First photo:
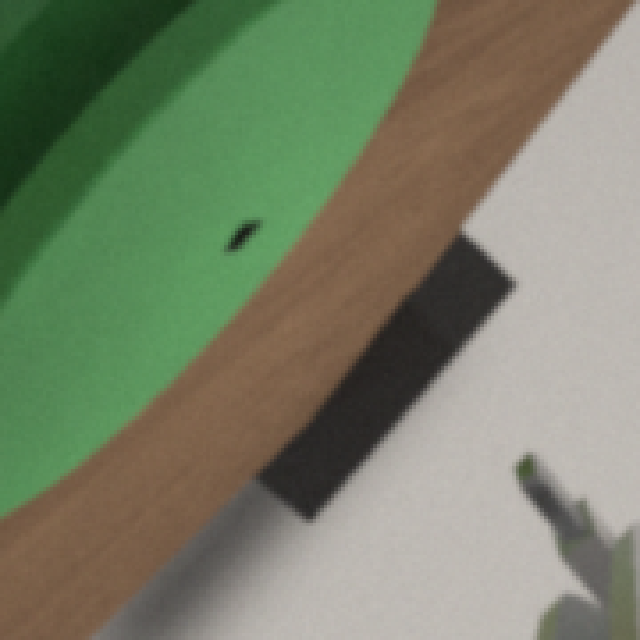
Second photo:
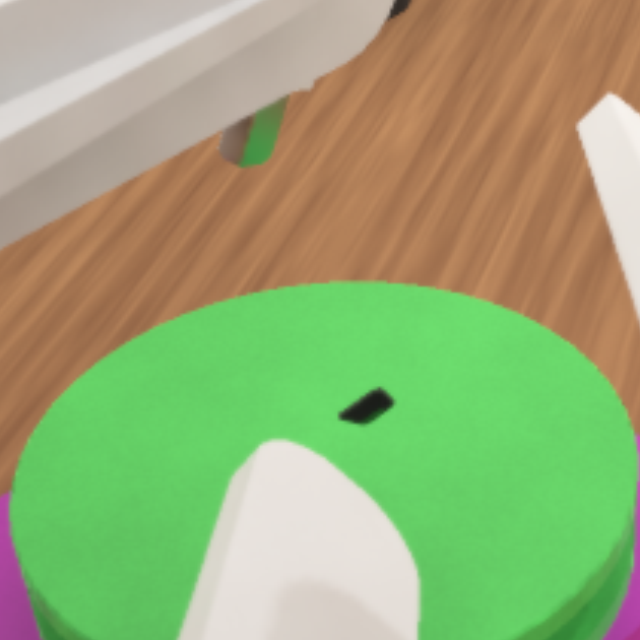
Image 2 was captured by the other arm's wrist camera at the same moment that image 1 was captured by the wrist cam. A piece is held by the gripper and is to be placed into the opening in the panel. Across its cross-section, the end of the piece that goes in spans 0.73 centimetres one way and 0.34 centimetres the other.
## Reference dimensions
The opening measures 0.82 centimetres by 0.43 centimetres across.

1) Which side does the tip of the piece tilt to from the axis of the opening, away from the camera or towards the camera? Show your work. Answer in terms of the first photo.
If it were straight, the piece would be seen about 96° from end-on
It's seen about 116° from end-on
Its back end leans 116 - 96 = 20° away from the camera, so its tip points towards the camera
Answer: Towards
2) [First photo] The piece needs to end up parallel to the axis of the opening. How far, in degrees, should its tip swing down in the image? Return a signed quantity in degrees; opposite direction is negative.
8
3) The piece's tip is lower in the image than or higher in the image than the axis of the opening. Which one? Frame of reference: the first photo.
Higher
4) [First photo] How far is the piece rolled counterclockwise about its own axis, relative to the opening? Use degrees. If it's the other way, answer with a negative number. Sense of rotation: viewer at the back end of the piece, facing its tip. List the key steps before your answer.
Across its tip, its midline runs from (515,474) to (533,461)
Matched to the opening, that would run from (515,474) to (533,461)
So it's rolled about 0°
Answer: 0
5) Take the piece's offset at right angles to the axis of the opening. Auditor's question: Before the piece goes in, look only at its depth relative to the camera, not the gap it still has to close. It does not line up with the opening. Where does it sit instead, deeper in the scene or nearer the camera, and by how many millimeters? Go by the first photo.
Nearer the camera, 12.6 mm
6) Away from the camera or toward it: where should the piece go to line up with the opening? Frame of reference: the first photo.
Away from it
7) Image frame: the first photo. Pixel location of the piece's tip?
(524,468)
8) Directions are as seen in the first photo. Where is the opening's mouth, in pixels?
(241,237)
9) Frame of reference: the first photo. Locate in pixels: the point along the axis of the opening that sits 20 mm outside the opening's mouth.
(369,352)
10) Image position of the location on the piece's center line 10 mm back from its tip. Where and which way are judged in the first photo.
(570,524)
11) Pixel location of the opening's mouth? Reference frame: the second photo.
(369,407)
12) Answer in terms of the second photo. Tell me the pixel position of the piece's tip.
(245,159)
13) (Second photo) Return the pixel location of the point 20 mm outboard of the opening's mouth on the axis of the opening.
(358,288)
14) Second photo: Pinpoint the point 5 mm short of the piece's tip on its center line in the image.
(256,122)
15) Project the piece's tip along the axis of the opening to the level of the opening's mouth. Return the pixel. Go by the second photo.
(283,435)
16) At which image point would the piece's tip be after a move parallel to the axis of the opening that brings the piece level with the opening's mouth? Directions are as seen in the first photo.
(235,206)
